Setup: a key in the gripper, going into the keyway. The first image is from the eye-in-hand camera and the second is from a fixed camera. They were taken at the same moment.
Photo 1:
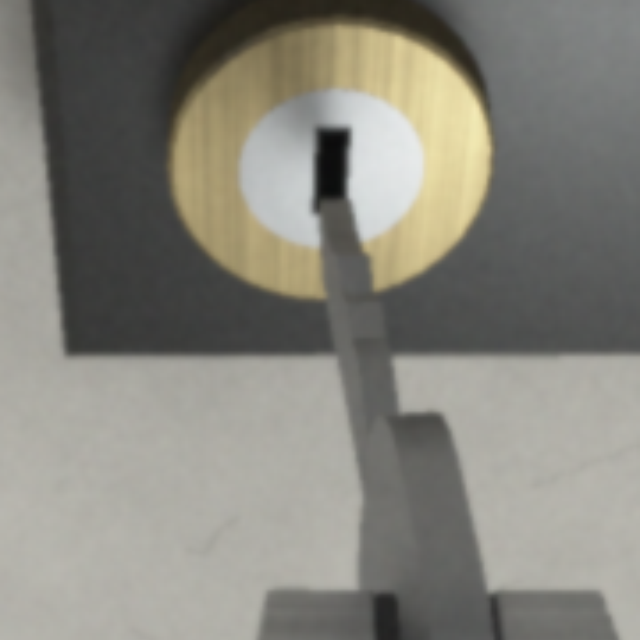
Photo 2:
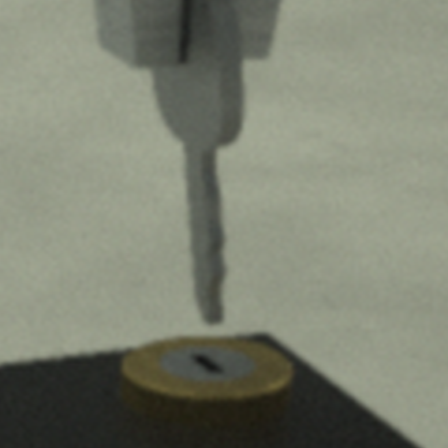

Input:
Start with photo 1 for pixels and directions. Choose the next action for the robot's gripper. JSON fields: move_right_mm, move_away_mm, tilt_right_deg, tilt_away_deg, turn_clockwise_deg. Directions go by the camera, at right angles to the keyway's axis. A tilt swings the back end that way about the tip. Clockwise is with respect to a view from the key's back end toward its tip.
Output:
{"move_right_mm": -0.1, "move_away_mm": 1.1, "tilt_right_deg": -5, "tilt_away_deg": -6, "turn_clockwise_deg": 0}
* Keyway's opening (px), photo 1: (331, 171)
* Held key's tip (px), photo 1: (334, 212)
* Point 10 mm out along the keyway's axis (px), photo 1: (336, 262)
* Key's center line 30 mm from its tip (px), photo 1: (406, 570)
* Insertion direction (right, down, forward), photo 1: [0.00, -0.79, 0.62]
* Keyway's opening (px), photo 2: (207, 364)
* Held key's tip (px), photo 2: (213, 323)
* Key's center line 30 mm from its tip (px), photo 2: (197, 93)
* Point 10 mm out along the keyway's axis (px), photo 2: (212, 291)
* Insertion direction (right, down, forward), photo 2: [0.00, 0.86, 0.50]
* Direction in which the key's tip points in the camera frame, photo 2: [0.13, 0.88, 0.45]
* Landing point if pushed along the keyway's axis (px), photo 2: (210, 366)
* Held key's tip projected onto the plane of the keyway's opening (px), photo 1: (331, 157)
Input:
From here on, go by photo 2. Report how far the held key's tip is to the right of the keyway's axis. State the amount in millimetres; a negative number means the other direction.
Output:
+0.5
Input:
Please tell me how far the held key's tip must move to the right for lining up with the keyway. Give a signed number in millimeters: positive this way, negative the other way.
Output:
-0.5
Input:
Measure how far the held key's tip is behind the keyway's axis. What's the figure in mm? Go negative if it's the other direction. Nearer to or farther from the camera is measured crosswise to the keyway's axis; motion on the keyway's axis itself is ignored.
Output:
-1.0
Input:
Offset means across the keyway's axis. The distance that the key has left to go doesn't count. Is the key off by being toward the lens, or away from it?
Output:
Toward the lens, 1.0 mm.
